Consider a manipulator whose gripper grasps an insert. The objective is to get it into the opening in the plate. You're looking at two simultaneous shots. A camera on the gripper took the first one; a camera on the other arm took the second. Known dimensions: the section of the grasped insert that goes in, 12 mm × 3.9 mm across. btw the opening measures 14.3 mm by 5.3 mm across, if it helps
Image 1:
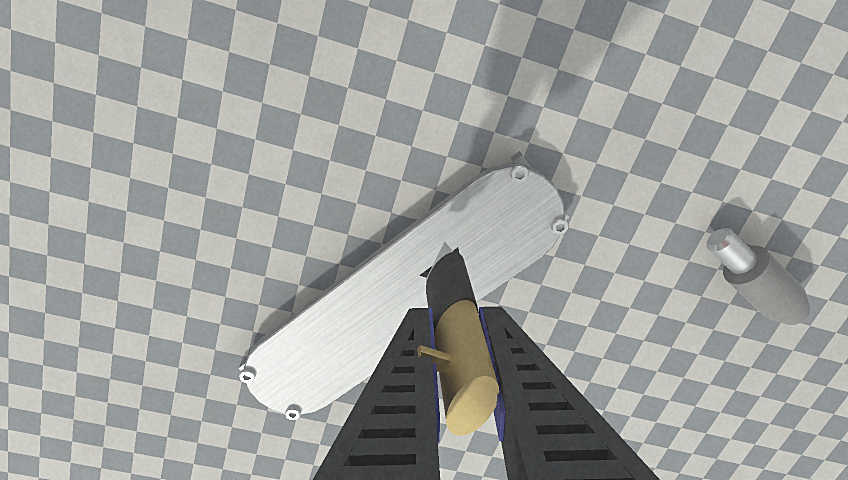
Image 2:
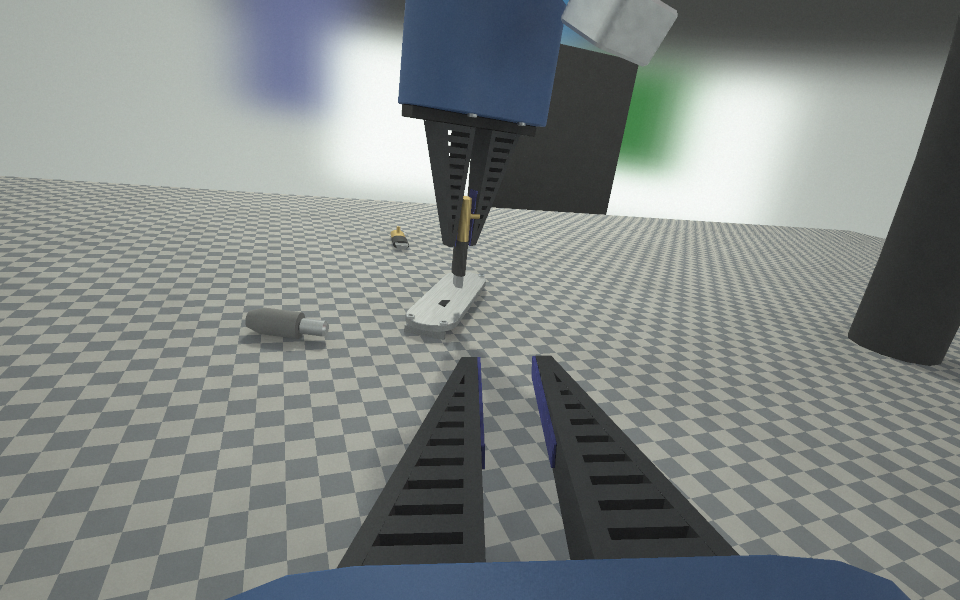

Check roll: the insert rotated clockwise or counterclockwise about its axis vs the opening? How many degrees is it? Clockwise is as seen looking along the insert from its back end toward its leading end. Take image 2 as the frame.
counterclockwise, 27.8 degrees

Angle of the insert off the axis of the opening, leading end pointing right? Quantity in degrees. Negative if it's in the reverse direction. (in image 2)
1.4

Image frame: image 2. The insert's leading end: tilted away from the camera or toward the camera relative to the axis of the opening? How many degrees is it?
away, 0.9 degrees

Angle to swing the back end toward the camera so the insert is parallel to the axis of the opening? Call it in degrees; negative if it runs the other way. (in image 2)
-0.9

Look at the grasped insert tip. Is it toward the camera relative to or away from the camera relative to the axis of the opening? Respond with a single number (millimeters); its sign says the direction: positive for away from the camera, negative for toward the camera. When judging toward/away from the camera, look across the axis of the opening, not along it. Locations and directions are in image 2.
-6.2
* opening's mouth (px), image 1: (444,267)
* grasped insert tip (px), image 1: (441,262)
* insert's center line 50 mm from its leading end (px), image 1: (469,394)
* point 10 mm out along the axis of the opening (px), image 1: (446,284)
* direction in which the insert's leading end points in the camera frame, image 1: [-0.07, -0.43, 0.90]
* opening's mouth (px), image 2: (443,302)
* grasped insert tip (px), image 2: (457,285)
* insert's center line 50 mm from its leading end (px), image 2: (464,203)
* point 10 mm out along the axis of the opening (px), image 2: (445,287)
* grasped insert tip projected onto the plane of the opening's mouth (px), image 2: (454,307)
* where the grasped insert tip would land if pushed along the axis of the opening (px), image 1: (438,238)

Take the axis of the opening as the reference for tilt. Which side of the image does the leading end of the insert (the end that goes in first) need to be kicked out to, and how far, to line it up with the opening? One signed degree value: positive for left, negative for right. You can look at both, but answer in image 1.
-1.6°

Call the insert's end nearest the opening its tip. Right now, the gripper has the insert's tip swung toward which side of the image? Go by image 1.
Left
